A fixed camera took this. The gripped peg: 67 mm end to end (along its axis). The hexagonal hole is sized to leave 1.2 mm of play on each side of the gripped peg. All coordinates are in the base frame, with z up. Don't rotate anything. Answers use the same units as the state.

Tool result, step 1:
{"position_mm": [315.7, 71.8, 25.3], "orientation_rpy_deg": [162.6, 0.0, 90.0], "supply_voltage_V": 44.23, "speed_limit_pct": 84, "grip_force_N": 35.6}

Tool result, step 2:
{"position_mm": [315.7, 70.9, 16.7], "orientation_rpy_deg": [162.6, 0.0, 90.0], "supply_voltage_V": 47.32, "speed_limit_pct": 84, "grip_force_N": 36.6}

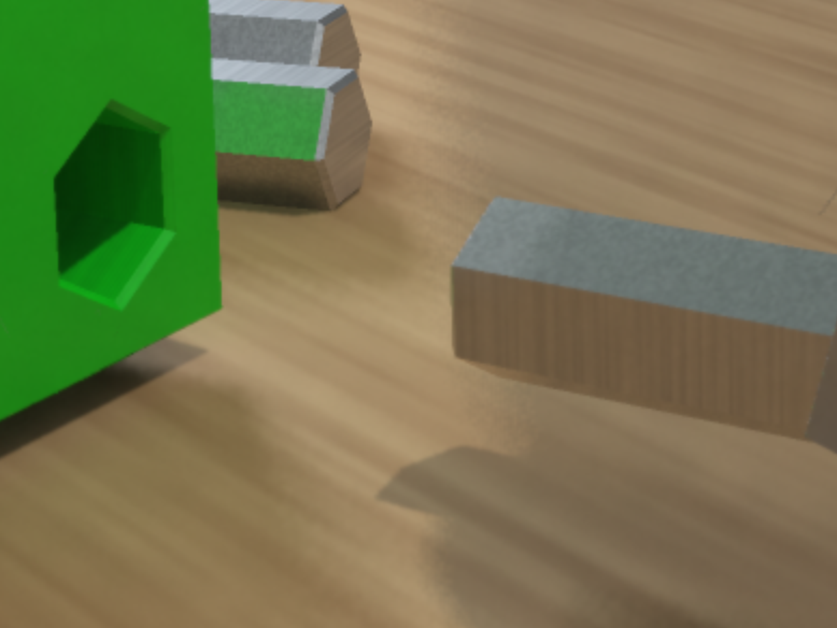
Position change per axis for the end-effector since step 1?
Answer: [0.0, -0.9, -8.6]

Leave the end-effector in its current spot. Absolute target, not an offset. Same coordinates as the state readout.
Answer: [315.7, 70.9, 16.7]
